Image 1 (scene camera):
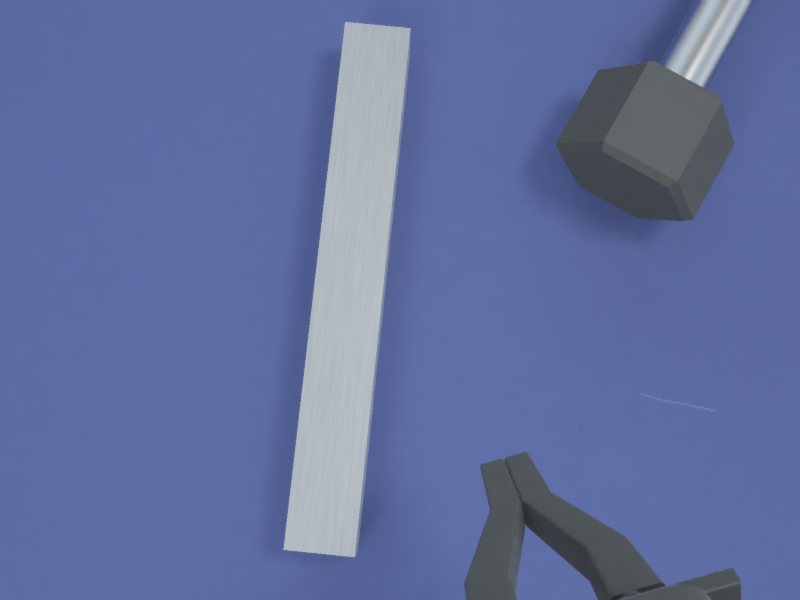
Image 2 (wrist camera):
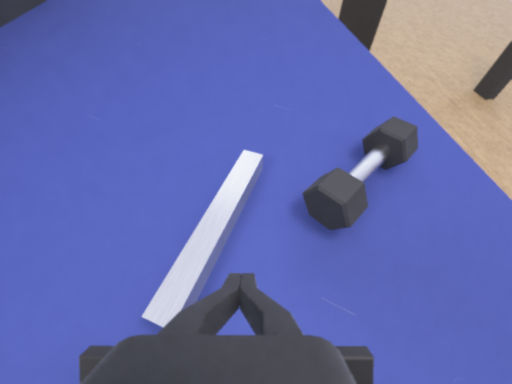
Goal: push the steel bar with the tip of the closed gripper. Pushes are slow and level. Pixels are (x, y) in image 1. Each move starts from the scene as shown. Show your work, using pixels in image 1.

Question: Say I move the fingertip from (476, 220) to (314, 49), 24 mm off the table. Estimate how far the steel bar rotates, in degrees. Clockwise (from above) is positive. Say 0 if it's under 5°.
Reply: Center of mass: (351, 284)
Looking along the push, its line passes 58 mm right of the center of mass.
Pushing on the right turns it counterclockwise.
Answer: -19

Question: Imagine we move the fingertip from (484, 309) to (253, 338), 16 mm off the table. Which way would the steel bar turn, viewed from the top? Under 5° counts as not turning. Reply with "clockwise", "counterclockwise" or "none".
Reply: Center of mass: (351, 284)
Looking along the push, its line passes 19 mm left of the center of mass.
Pushing on the left turns it clockwise.
Answer: clockwise

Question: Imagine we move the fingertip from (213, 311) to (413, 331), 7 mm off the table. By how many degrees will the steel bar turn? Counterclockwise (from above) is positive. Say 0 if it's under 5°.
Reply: Center of mass: (351, 284)
Looking along the push, its line passes 17 mm right of the center of mass.
Pushing on the right turns it counterclockwise.
Answer: 32

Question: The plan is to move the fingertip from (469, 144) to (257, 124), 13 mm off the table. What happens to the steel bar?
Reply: Center of mass: (351, 284)
Looking along the push, its line passes 69 mm right of the center of mass.
Pushing on the right turns it counterclockwise.
Answer: It slides, and turns counterclockwise by about 35° (seen from above).

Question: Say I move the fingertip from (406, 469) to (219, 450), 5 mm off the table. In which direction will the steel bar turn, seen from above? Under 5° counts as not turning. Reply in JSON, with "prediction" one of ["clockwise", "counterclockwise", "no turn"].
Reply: Center of mass: (351, 284)
Looking along the push, its line passes 78 mm left of the center of mass.
Pushing on the left turns it clockwise.
Answer: {"prediction": "clockwise"}

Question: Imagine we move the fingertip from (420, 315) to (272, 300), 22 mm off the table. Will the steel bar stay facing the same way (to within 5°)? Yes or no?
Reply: Center of mass: (351, 284)
Looking along the push, its line passes 12 mm left of the center of mass.
Pushing on the left turns it clockwise.
Answer: No
